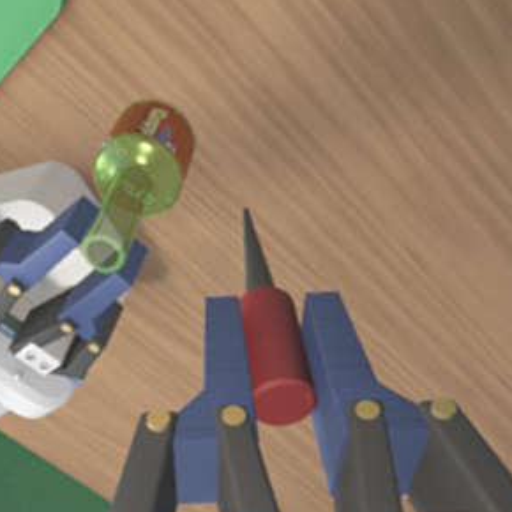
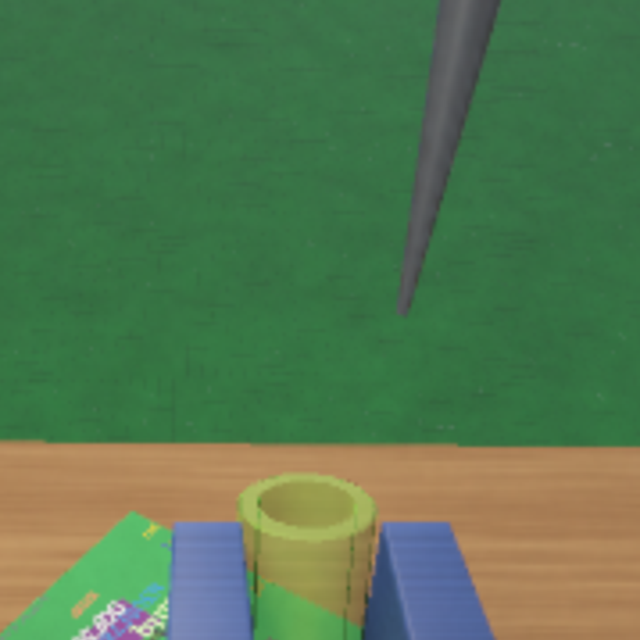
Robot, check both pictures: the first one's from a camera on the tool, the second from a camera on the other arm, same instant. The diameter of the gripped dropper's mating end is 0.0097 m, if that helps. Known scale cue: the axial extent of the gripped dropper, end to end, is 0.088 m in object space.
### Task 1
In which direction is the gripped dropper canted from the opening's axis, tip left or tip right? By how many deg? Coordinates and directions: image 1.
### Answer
11° left

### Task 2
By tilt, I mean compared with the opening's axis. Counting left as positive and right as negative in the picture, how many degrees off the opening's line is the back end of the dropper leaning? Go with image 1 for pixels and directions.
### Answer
-11°

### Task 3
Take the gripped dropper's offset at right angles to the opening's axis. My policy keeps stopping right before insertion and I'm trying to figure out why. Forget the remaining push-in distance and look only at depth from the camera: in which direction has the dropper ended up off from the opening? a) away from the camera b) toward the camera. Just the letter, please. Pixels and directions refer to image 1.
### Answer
b

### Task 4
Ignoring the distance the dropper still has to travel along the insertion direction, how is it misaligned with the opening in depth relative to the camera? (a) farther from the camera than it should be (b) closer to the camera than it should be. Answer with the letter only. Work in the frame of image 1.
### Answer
b

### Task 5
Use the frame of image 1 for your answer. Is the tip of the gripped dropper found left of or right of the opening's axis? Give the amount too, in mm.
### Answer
43 mm right

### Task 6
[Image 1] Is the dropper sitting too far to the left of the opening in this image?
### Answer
No

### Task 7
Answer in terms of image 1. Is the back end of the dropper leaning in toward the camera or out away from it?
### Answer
toward

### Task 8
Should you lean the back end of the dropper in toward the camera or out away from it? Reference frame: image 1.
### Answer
away

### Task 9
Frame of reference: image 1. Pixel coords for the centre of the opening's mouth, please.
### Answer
(102, 254)

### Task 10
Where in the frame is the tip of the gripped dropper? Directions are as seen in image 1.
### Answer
(245, 210)

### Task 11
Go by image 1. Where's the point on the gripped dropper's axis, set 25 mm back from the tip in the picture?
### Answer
(253, 252)

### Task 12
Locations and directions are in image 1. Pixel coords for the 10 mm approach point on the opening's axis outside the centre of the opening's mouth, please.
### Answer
(95, 269)

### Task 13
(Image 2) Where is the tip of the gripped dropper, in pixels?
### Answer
(401, 314)

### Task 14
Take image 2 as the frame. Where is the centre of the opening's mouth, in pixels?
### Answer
(307, 503)

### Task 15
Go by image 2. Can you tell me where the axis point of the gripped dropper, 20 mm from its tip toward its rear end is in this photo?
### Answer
(430, 182)

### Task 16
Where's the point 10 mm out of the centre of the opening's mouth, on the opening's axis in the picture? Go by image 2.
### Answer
(312, 430)

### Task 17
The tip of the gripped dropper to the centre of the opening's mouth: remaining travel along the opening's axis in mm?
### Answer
4 mm

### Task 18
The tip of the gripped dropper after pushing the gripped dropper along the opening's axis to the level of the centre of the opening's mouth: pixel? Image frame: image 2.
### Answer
(399, 339)

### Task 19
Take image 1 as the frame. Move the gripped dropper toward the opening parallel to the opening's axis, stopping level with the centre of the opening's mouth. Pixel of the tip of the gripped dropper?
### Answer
(246, 203)
